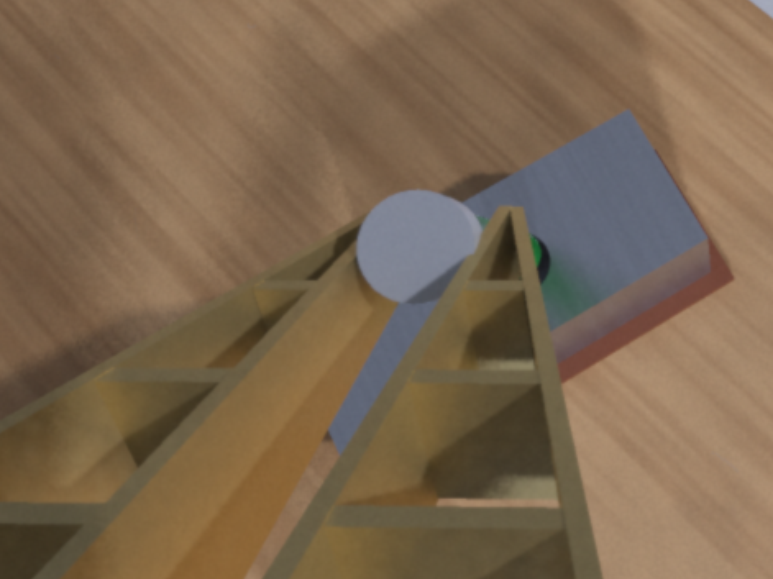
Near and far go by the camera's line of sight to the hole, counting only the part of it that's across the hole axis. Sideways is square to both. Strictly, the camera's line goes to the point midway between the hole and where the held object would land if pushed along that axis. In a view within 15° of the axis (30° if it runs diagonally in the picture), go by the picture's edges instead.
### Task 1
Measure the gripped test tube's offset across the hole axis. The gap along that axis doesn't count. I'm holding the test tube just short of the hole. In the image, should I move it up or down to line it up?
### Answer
down

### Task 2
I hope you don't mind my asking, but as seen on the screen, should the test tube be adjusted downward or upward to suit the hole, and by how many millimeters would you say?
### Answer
Downward, 1.1 mm

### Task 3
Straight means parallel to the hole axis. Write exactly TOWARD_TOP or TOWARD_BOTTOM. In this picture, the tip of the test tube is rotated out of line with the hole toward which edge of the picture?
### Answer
TOWARD_TOP

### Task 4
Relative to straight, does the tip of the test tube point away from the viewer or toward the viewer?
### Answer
away

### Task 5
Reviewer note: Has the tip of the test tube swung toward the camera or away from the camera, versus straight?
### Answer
The tip has swung 10.5° away from the camera.
